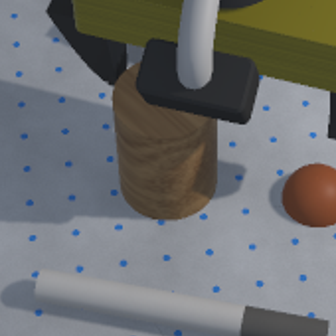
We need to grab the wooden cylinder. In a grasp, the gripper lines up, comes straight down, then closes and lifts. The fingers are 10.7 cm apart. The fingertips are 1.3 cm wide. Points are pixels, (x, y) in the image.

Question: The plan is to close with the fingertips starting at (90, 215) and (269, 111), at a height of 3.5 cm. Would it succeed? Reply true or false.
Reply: true
